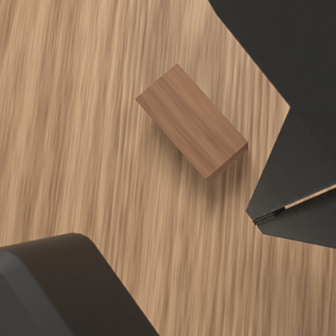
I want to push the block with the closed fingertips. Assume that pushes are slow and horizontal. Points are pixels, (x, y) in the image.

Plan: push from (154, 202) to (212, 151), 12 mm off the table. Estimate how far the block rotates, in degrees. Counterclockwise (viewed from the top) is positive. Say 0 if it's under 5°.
37
